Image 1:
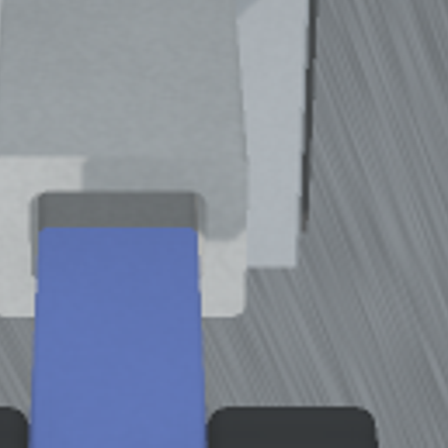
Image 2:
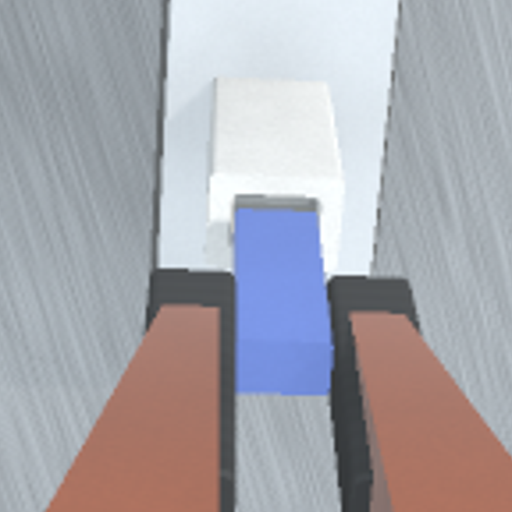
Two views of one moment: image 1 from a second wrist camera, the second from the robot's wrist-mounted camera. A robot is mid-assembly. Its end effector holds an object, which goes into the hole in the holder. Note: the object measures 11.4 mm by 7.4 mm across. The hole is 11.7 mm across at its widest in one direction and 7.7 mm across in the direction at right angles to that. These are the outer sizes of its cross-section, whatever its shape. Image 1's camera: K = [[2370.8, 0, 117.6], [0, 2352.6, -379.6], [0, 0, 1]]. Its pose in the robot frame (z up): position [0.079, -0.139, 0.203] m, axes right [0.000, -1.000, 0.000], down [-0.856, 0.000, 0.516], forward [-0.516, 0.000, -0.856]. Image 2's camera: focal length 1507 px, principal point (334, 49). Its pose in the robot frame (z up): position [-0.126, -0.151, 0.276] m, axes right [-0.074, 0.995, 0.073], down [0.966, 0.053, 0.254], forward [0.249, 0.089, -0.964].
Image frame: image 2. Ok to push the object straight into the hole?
Yes. It's lined up and straight, so slide it straight in.
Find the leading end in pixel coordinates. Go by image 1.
(118, 268)
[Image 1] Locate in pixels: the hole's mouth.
(118, 238)
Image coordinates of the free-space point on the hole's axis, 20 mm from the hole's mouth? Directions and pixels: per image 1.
(118, 438)
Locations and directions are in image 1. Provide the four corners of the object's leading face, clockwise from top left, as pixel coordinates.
(38, 227), (198, 227), (196, 307), (39, 307)
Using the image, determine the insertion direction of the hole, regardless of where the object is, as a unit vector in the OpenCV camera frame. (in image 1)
[0.00, -0.42, 0.91]
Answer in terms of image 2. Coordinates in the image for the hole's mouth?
(274, 223)
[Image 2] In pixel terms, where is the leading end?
(274, 233)
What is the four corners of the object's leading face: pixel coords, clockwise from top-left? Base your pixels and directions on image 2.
(235, 208), (318, 212), (313, 258), (232, 255)
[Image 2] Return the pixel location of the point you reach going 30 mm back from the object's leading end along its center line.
(282, 350)
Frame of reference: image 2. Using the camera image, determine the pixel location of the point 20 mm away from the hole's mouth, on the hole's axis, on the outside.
(278, 295)
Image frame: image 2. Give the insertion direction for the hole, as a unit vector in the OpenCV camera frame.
[-0.06, -0.36, 0.93]
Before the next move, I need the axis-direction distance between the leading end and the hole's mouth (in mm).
3.2 mm
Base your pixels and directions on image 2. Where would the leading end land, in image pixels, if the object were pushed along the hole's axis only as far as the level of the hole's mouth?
(274, 223)
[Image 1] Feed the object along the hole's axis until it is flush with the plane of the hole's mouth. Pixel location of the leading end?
(118, 238)
